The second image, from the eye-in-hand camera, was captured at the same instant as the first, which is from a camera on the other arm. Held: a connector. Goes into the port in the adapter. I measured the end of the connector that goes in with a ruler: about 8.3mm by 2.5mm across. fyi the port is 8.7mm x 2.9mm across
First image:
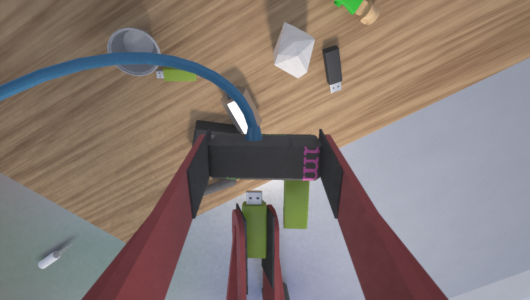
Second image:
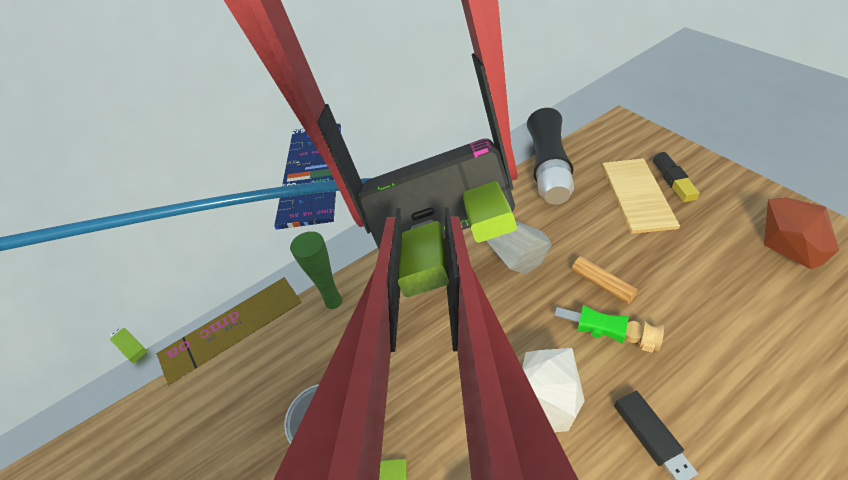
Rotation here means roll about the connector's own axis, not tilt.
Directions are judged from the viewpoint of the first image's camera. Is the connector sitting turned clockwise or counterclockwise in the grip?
Clockwise
